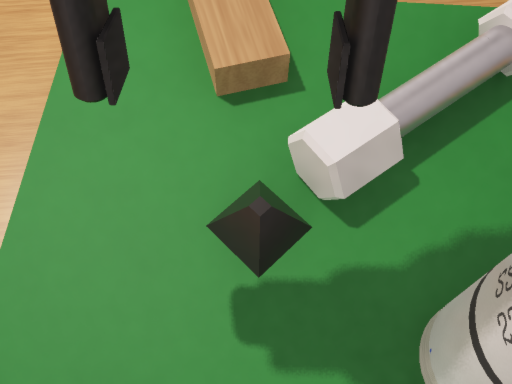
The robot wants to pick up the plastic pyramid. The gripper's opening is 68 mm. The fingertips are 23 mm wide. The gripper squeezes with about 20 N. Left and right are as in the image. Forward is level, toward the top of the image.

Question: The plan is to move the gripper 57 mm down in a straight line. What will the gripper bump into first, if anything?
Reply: Nothing
